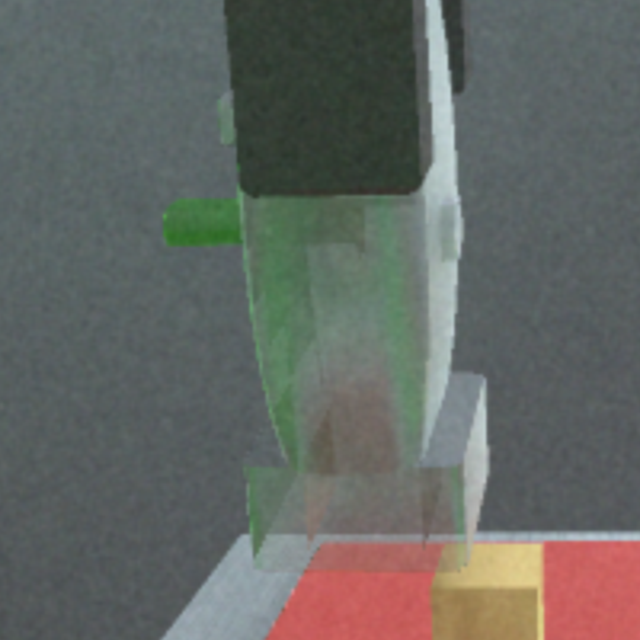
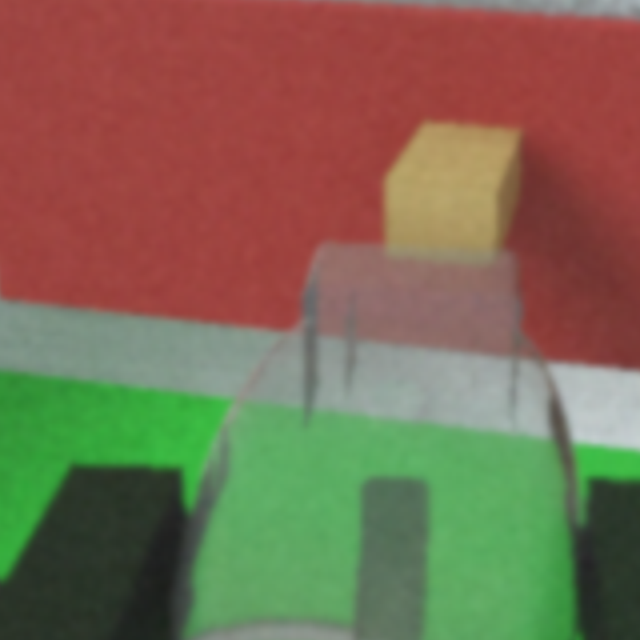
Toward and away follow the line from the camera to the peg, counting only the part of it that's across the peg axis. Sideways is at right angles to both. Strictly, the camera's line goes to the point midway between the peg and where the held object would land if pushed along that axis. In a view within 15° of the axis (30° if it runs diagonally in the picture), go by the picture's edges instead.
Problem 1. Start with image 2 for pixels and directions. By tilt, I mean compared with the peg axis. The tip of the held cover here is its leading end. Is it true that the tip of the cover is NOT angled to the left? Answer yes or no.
no
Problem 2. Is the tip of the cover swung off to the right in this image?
No.
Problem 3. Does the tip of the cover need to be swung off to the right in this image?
Yes.
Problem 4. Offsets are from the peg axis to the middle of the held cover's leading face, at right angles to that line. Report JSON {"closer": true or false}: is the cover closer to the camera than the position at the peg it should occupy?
{"closer": false}
